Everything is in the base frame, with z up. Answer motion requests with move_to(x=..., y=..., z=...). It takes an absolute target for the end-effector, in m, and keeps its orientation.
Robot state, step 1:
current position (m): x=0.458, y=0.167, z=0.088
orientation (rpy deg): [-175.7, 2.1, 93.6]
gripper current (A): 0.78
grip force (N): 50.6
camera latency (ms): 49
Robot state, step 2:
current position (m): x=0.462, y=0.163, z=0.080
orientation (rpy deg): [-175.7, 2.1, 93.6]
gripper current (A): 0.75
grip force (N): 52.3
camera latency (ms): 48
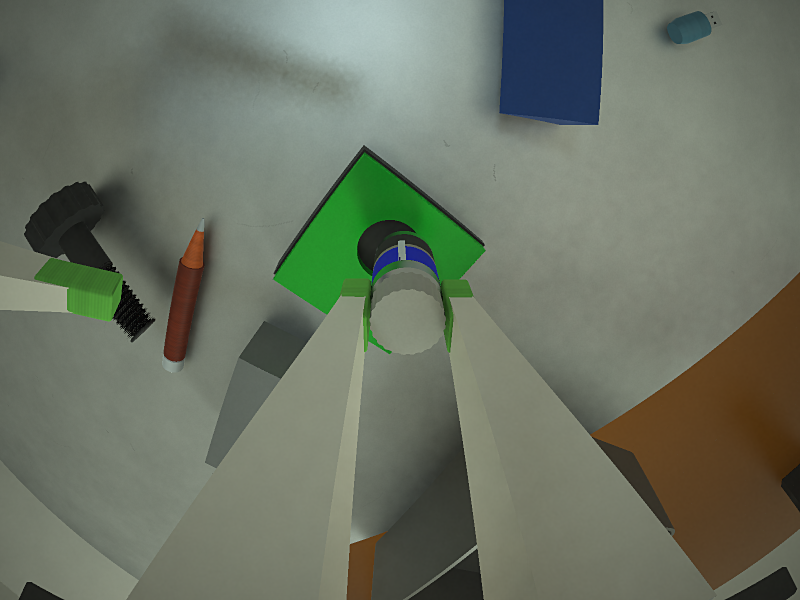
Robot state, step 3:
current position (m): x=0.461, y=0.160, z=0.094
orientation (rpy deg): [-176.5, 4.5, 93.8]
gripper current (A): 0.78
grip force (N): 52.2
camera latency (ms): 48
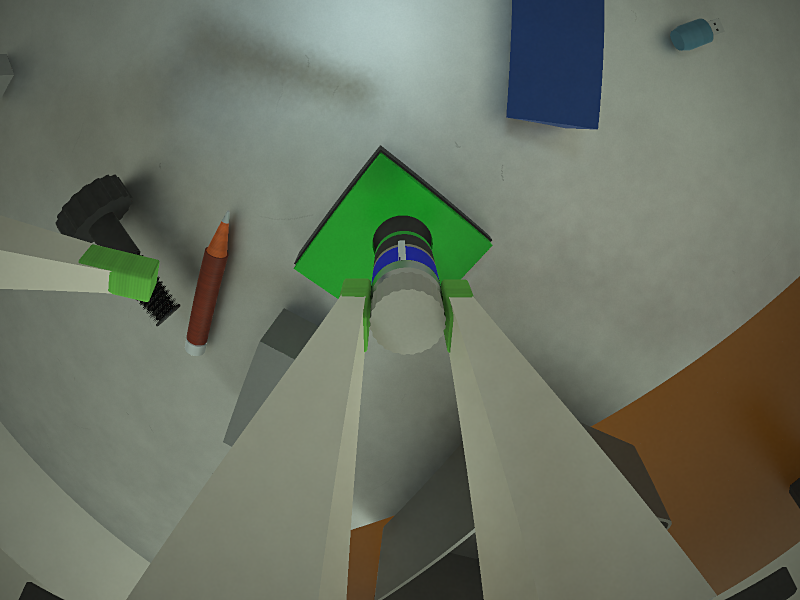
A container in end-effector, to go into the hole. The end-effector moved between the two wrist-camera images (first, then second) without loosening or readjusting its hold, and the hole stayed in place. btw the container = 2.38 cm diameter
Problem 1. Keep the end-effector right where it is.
move_to(x=0.461, y=0.160, z=0.094)
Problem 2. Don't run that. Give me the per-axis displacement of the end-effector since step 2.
x=-0.001, y=-0.003, z=0.014
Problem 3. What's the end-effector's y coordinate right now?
0.160 m
